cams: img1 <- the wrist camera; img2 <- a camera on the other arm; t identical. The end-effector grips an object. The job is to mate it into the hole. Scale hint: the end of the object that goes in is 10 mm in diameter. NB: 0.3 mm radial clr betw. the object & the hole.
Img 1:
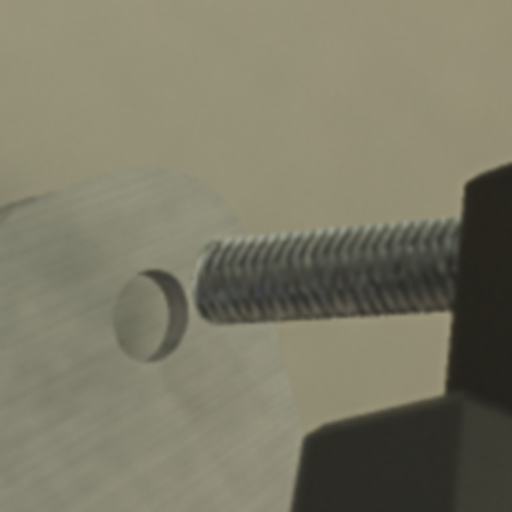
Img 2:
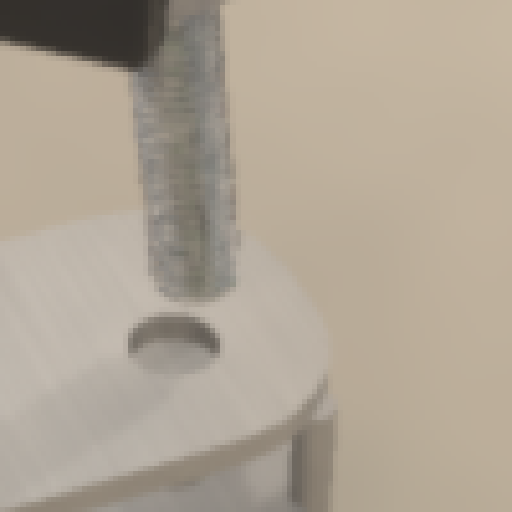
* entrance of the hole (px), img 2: (173, 344)
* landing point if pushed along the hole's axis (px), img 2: (194, 347)
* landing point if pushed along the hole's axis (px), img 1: (157, 294)
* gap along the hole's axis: 10.9 mm
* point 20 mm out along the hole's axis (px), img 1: (269, 291)
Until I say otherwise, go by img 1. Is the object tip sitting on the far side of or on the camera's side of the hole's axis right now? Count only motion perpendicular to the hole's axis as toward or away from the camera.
far side
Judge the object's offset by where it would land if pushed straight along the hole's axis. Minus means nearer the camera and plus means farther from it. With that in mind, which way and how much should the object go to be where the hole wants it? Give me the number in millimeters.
-1.0 mm
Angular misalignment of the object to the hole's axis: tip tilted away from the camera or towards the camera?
towards
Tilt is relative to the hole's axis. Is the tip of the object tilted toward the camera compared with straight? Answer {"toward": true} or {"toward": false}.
{"toward": true}
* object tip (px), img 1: (218, 281)
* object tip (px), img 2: (196, 273)
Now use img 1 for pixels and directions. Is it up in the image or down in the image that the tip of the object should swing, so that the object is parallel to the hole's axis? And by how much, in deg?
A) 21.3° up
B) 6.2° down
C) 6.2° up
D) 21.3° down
B
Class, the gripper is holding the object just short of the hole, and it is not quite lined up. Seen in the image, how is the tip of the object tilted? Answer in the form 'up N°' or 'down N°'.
up 6.2°
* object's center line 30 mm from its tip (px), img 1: (439, 265)
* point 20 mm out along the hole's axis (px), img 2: (175, 206)
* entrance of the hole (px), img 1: (152, 315)
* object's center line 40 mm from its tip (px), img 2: (171, 6)
